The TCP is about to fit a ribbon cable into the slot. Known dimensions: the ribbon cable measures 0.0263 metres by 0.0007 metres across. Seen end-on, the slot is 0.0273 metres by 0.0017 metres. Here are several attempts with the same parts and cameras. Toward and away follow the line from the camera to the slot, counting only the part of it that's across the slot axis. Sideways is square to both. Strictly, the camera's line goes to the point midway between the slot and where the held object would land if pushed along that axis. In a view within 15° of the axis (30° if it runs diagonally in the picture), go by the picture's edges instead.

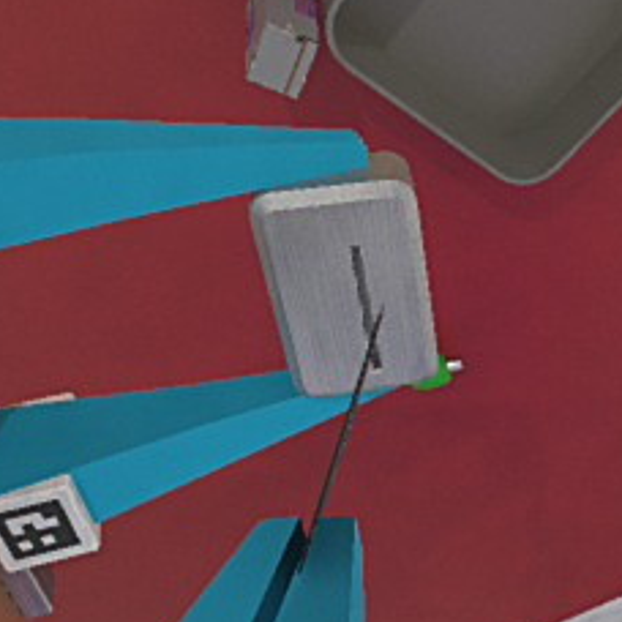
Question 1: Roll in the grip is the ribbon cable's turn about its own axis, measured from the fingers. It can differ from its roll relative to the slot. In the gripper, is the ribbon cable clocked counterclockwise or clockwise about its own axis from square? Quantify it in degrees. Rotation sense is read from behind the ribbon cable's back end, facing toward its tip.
clockwise, 22.4°

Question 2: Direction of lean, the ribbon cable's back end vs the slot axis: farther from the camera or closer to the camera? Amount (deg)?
closer, 3.1°

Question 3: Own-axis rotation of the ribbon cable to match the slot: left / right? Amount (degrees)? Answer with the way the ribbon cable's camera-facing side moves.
left, 22.4°

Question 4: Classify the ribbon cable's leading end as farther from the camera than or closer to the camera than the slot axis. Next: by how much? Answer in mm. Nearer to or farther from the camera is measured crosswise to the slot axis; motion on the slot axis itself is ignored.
closer, 2 mm

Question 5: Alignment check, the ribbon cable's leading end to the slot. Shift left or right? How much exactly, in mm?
right, 1 mm

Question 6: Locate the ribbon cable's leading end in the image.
(365, 368)

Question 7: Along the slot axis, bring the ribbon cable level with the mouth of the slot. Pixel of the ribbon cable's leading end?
(358, 302)

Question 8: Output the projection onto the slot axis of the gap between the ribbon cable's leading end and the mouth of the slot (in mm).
23 mm

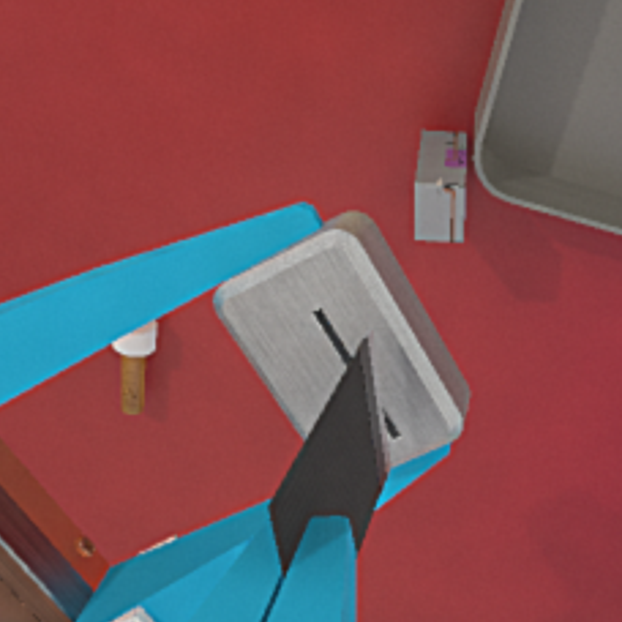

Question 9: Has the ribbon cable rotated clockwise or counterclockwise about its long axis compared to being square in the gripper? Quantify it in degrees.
clockwise, 0.1°

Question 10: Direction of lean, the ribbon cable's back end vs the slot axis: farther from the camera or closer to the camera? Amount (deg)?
0.0°

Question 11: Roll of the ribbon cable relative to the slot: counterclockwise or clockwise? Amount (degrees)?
clockwise, 23.7°

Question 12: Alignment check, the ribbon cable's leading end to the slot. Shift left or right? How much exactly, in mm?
left, 5 mm

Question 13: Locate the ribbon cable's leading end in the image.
(380, 400)

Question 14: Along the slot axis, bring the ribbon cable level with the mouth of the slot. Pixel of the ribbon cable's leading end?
(386, 386)

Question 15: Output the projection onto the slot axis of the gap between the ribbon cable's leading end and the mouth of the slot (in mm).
6 mm

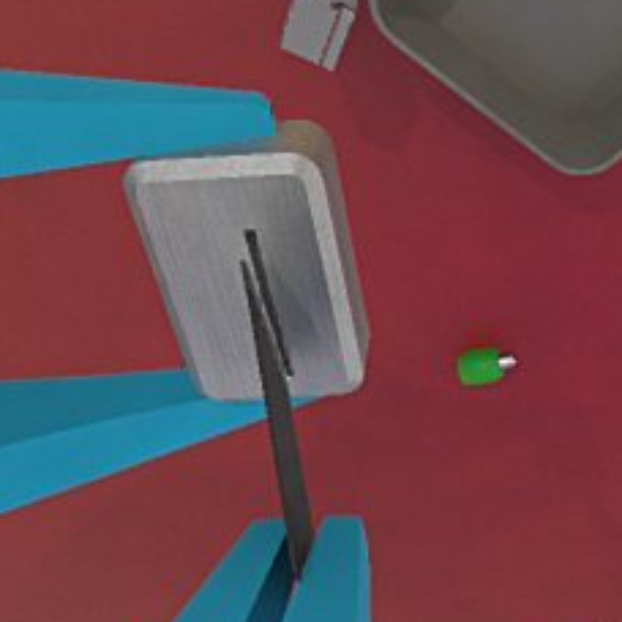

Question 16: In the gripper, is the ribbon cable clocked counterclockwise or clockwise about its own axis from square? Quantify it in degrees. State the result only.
clockwise, 2.8°

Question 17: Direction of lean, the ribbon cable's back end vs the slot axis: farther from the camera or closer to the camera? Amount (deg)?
farther, 6.8°

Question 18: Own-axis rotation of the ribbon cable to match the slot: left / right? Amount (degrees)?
0.0°

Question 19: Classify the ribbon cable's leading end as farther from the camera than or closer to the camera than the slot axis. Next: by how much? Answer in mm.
closer, 2 mm

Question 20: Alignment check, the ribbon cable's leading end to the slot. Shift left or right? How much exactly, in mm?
right, 1 mm

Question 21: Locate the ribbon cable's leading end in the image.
(262, 307)

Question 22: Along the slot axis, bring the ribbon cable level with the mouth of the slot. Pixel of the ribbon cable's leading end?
(265, 296)

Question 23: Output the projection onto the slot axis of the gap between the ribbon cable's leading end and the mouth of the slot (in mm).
3 mm

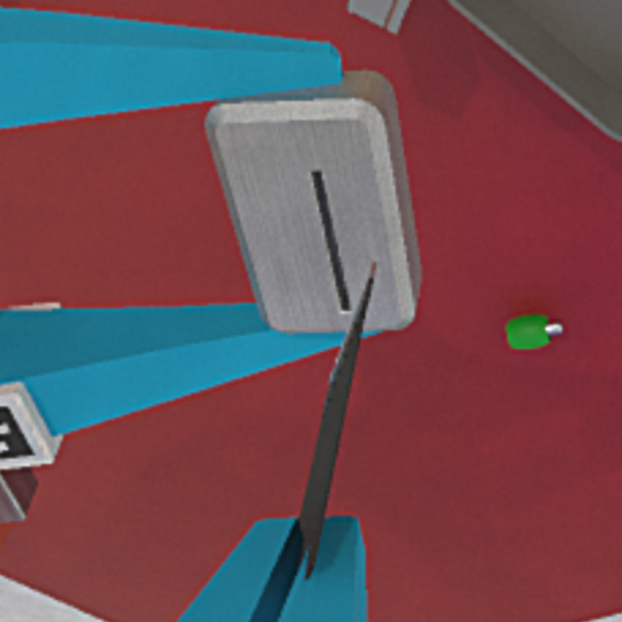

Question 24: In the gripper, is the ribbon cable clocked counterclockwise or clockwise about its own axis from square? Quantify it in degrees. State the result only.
clockwise, 26.4°

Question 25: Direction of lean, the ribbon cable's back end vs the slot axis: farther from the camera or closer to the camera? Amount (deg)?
farther, 5.9°

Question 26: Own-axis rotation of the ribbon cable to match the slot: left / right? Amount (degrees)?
left, 26.4°

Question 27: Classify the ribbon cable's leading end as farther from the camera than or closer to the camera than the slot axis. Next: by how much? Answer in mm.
farther, 1 mm

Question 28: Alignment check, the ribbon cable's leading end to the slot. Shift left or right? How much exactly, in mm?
left, 7 mm

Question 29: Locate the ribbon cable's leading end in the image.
(352, 322)

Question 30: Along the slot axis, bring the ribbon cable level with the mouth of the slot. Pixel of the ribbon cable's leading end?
(369, 265)

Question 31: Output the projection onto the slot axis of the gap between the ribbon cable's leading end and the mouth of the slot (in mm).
19 mm

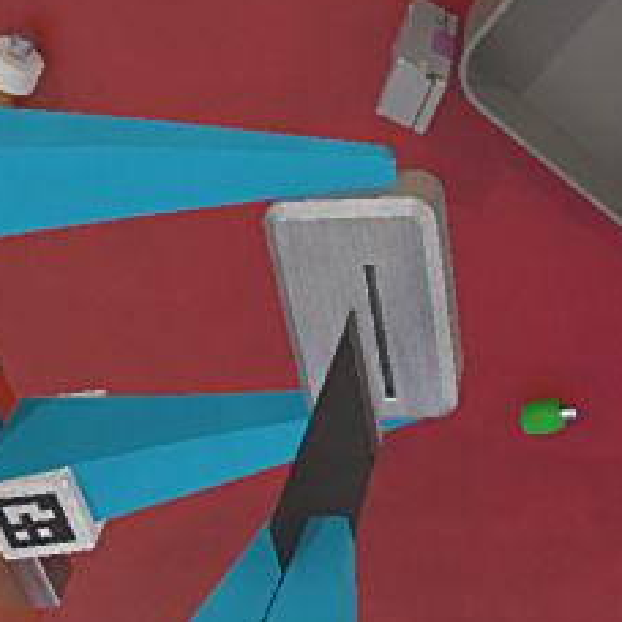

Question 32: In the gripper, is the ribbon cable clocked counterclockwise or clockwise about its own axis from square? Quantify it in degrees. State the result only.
0.0°

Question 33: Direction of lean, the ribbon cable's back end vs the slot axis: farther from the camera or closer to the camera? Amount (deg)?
0.0°

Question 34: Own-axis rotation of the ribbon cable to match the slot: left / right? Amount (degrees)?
0.0°

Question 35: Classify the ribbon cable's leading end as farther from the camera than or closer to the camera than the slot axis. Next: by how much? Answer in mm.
0 mm

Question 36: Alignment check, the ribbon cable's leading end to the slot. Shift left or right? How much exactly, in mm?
0 mm

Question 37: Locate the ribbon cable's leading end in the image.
(369, 368)

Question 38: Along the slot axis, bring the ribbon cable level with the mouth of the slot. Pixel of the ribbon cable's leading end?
(379, 335)

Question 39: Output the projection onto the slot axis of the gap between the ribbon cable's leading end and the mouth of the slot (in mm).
12 mm

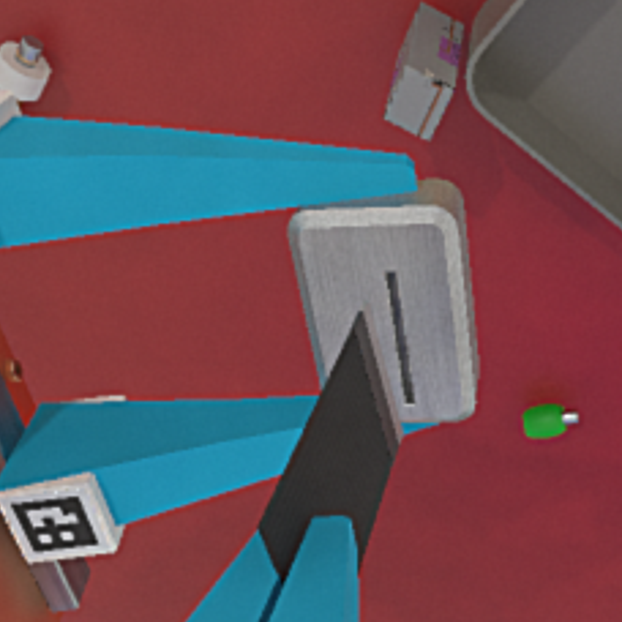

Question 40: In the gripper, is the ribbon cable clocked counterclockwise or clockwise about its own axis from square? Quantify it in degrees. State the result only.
counterclockwise, 4.9°

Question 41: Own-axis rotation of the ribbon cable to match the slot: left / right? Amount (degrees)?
right, 5.1°

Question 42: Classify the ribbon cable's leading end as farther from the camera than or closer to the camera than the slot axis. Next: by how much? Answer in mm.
closer, 1 mm

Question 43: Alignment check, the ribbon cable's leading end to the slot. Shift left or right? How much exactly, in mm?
right, 1 mm

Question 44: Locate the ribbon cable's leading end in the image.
(384, 369)

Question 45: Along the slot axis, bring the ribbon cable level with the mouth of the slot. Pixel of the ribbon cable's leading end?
(394, 333)

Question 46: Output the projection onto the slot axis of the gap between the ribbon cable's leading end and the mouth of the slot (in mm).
13 mm

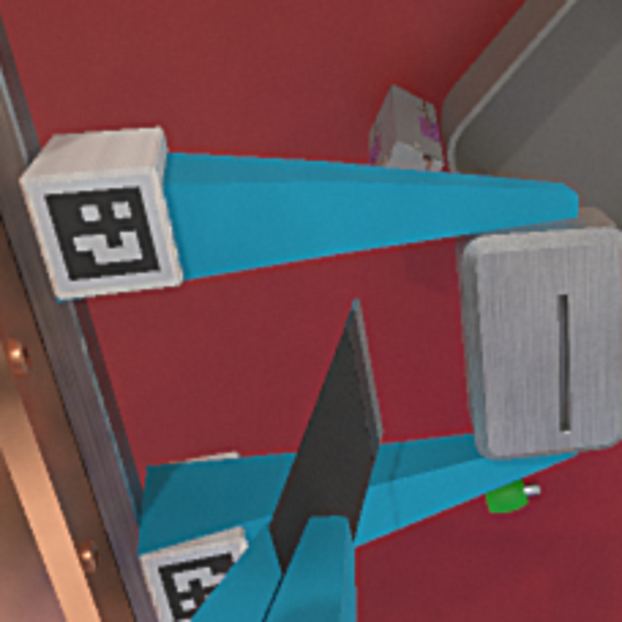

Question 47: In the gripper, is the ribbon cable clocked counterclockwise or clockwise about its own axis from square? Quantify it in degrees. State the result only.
0.0°

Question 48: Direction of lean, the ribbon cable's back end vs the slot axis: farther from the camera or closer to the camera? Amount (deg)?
farther, 4.6°

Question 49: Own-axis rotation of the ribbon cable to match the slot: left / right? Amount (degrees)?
right, 1.3°

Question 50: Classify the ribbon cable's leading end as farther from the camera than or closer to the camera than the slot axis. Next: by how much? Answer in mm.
closer, 10 mm

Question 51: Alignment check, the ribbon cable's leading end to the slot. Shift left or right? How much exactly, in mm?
right, 34 mm

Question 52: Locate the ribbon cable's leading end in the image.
(369, 368)

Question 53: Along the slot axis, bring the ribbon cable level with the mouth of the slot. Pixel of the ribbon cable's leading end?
(369, 359)

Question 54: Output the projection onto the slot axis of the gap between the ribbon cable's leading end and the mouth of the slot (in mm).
4 mm
